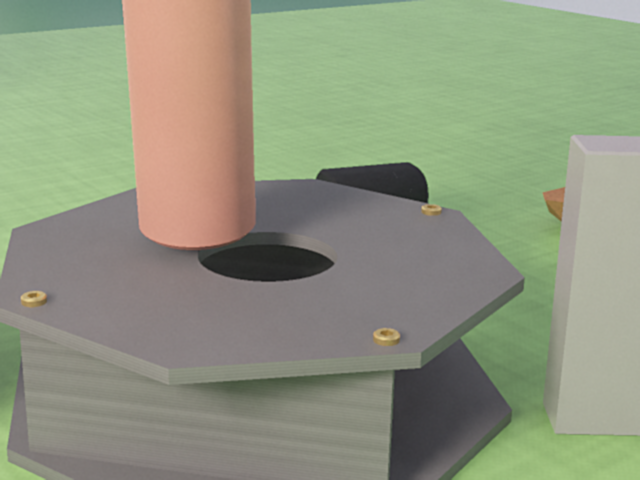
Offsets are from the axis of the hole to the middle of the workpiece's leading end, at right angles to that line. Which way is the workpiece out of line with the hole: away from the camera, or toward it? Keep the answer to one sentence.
It is out of line away from the camera.
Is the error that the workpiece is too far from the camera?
Yes
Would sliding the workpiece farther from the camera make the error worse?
Yes
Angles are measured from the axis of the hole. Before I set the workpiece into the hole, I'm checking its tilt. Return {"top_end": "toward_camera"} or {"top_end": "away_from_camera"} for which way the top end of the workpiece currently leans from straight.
{"top_end": "toward_camera"}
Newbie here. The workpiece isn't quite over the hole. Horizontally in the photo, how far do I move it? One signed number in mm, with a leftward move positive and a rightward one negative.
-16.8 mm
